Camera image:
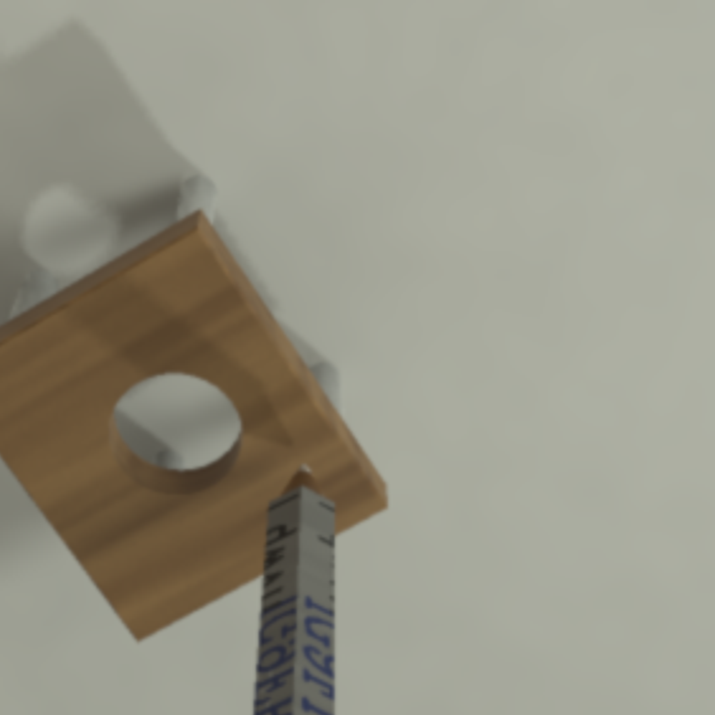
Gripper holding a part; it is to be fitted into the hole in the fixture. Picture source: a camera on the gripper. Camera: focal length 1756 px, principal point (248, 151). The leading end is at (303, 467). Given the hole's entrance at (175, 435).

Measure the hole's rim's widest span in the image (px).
134 px
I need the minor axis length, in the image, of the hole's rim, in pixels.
120 px
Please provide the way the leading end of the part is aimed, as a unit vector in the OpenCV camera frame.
[0.05, -0.32, 0.95]
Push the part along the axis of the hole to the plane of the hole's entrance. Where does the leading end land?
(303, 454)
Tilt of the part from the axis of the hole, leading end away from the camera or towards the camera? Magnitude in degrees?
towards, 1°
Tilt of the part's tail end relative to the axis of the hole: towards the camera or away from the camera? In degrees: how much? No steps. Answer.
away, 1°
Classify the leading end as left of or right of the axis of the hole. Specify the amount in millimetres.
right, 16.0 mm
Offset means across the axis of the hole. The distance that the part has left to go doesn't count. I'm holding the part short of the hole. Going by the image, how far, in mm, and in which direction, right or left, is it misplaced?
16.0 mm, right
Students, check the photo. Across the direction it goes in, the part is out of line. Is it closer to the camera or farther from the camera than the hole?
Farther
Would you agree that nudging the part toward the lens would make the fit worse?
No
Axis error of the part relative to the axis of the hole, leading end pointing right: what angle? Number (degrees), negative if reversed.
1
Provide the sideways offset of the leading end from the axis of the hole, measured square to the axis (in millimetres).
16.0 mm
